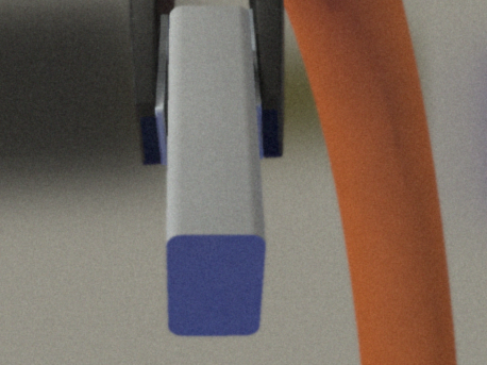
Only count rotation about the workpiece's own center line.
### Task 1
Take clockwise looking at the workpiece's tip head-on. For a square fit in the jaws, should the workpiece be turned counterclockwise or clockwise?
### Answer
Counterclockwise
